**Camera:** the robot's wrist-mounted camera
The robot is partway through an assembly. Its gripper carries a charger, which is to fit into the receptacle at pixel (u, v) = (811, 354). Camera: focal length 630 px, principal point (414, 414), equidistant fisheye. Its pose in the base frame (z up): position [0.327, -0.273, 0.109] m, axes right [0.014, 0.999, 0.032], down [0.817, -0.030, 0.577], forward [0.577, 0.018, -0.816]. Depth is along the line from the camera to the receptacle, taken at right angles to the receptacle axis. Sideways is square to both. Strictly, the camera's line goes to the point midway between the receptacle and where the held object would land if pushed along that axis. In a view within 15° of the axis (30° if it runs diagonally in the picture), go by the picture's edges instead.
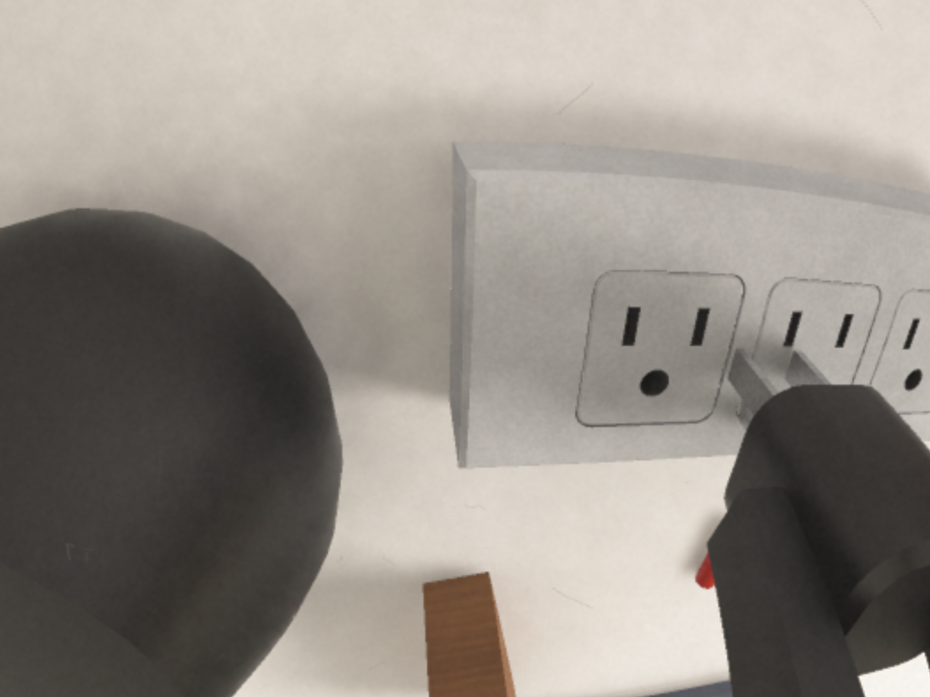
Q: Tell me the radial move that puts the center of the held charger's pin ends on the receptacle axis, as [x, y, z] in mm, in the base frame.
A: [-6.9, 10.9, 0.0]

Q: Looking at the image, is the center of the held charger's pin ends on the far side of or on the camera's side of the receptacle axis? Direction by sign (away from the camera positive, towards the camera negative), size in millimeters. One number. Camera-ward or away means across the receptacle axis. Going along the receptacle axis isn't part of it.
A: -5

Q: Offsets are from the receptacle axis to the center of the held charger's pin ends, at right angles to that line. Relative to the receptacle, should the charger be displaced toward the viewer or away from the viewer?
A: Away from the viewer

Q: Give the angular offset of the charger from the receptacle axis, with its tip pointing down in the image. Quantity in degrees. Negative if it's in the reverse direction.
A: -1

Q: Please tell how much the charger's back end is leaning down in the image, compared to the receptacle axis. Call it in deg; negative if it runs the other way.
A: 1

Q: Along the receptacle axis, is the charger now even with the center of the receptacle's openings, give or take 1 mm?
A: Yes

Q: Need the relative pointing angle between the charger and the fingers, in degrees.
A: 12°

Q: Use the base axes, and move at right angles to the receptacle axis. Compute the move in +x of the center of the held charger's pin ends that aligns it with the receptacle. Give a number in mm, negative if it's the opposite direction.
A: -7

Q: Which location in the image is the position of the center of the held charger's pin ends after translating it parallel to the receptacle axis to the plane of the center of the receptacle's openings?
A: (755, 386)

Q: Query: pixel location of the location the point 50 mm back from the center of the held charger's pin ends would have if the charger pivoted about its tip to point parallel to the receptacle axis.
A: (903, 595)

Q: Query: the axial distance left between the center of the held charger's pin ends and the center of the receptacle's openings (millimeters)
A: 0 mm

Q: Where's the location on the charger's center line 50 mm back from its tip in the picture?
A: (897, 597)

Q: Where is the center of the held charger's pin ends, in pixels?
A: (756, 387)

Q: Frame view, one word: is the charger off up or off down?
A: down

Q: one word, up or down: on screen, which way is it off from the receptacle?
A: down

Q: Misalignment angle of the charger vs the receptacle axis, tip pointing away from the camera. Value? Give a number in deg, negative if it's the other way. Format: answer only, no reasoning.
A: 1

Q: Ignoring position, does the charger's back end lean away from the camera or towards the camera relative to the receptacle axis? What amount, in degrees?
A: Towards, 1°

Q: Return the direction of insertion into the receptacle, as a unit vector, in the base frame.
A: [0.00, 0.00, -1.00]

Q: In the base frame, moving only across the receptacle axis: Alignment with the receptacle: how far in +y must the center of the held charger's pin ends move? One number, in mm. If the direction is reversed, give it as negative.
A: 11

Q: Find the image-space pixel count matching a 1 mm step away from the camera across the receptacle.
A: 3.7

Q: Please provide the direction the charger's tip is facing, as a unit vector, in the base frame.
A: [0.00, 0.02, -1.00]
